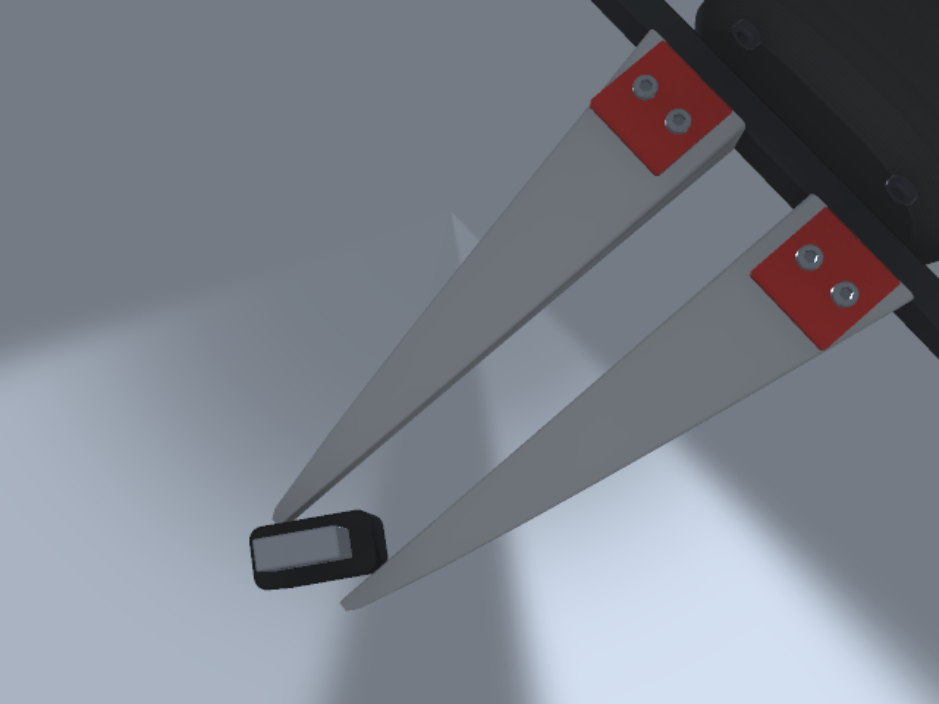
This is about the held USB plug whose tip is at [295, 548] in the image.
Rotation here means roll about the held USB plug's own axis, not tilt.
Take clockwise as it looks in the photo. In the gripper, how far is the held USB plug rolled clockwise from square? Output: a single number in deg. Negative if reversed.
31
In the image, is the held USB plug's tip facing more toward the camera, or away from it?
Toward
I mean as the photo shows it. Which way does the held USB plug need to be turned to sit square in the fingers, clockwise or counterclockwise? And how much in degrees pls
Counterclockwise, 31°
